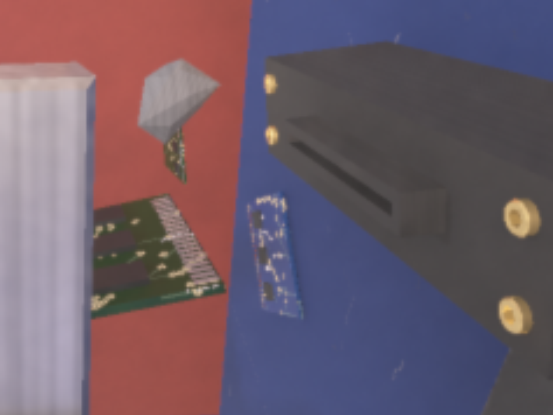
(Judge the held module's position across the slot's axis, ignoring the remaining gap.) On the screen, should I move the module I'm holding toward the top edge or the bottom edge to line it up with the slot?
top
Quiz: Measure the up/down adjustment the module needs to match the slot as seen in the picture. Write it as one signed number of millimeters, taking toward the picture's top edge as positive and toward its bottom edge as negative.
+9 mm
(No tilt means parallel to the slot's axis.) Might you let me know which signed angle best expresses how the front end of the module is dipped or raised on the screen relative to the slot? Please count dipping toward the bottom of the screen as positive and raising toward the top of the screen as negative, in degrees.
-6.0°
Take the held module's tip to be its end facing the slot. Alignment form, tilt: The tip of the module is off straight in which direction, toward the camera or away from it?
The tip is off straight by 2.1° toward the camera.
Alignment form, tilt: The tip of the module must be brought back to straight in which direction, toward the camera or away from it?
The tip must be brought back 2.1° away from the camera.
